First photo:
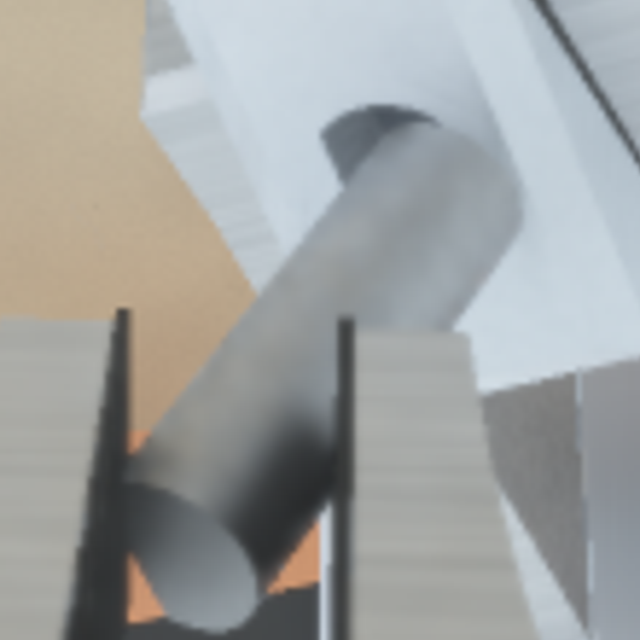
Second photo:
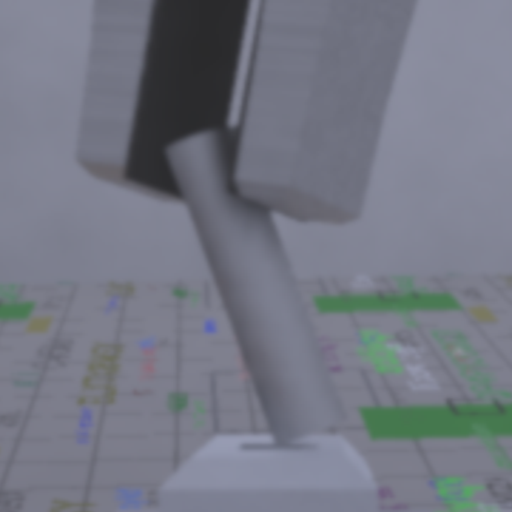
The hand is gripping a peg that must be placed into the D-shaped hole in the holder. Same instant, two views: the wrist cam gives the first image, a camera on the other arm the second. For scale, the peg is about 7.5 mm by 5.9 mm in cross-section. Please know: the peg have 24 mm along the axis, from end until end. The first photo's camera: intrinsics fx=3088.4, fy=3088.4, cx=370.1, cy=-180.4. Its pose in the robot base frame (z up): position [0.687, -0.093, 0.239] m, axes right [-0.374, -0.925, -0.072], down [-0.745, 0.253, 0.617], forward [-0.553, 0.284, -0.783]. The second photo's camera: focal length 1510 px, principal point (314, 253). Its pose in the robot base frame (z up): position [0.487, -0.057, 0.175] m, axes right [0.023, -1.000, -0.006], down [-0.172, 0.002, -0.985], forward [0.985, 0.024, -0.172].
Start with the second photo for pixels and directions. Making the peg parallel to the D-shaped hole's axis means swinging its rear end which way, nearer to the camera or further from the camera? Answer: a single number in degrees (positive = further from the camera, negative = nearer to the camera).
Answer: 1
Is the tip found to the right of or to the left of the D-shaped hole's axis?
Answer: Right
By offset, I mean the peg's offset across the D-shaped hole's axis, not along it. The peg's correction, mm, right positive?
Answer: -2.5 mm
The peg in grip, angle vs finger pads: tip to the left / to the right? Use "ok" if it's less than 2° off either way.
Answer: Right
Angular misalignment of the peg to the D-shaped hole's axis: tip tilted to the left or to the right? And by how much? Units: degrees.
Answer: 21° right
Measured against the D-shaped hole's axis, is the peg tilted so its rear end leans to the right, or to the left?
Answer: Left
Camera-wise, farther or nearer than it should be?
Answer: Nearer
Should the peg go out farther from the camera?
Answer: Yes
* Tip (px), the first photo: (446, 191)
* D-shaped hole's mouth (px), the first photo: (391, 179)
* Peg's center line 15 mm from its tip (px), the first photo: (283, 409)
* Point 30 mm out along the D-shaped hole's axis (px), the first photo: (264, 616)
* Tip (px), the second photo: (302, 434)
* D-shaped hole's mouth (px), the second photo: (269, 446)
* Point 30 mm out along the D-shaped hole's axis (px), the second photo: (270, 60)
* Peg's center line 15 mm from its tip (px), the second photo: (233, 251)
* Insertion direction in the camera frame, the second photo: [0.00, 1.00, -0.07]
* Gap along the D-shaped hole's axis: 0.9 mm
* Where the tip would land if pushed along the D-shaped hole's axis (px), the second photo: (302, 446)
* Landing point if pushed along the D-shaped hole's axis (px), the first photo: (449, 180)
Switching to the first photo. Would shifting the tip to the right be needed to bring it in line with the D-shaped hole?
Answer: No
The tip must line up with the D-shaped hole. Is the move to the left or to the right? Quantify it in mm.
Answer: 2.5 mm left
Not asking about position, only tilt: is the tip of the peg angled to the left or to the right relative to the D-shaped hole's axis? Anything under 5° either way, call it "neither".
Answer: Right
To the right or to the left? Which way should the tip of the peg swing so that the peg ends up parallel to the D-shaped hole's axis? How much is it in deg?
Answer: 16° left
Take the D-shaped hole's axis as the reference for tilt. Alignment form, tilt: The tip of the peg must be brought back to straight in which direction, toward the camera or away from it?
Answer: The tip must be brought back 13° away from the camera.
